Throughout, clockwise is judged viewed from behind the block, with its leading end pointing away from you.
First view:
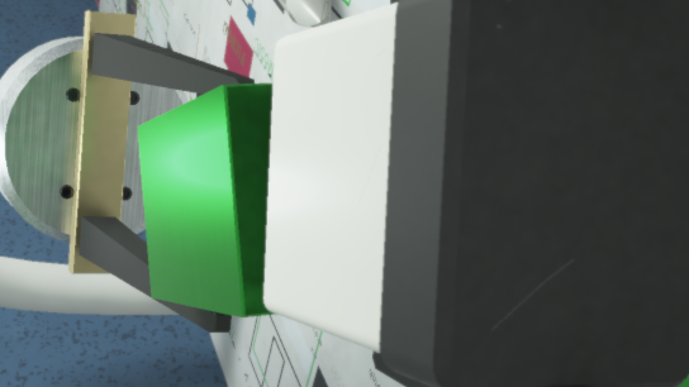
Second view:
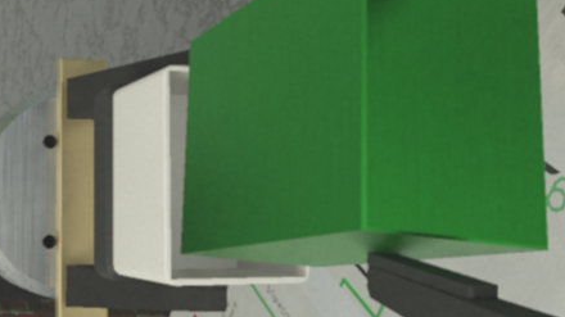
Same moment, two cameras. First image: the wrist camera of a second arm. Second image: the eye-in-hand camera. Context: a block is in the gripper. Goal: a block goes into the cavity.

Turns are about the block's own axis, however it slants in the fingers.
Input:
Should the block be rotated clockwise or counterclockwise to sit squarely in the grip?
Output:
Counterclockwise

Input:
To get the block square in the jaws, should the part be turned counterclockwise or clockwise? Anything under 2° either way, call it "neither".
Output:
Counterclockwise
